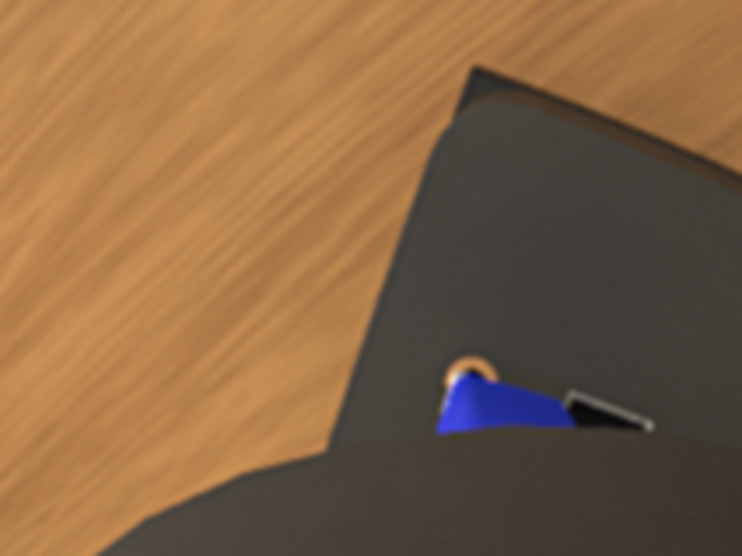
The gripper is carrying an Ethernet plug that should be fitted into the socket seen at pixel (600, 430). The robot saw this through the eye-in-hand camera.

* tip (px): (486,401)
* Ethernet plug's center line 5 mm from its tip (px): (489,412)
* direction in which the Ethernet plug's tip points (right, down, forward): [-0.07, -0.35, 0.94]
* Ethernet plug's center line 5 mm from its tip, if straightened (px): (484,414)
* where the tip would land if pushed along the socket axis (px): (487,395)

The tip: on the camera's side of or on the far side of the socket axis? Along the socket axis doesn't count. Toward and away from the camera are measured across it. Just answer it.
camera's side

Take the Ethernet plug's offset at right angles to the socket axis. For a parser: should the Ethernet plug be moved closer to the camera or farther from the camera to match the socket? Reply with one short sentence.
It should be moved farther from the camera.

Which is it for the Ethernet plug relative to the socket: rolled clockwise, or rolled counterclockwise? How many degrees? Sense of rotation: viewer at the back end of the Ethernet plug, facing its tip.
counterclockwise, 3°

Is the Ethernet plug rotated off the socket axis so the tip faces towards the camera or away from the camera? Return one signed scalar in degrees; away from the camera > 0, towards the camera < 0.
4

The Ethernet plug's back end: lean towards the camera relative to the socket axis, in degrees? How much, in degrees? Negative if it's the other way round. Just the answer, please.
4
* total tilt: 10°
